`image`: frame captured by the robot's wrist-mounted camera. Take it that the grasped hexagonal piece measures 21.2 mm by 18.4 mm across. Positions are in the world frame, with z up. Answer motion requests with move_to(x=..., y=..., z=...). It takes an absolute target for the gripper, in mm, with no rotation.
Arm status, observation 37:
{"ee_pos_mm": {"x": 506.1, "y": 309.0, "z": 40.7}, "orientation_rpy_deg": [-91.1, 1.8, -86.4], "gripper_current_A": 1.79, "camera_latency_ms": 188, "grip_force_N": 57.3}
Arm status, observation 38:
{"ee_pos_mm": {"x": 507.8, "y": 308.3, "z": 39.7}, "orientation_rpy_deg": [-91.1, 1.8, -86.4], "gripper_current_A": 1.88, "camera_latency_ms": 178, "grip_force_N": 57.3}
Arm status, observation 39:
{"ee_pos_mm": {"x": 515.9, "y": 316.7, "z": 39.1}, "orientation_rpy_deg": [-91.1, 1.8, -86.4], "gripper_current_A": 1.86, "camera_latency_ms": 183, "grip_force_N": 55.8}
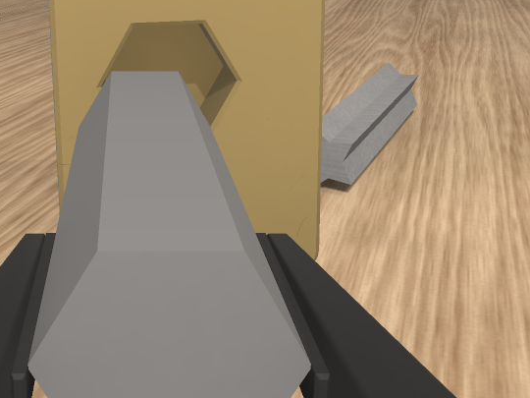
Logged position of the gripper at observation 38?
{"x": 507.8, "y": 308.3, "z": 39.7}
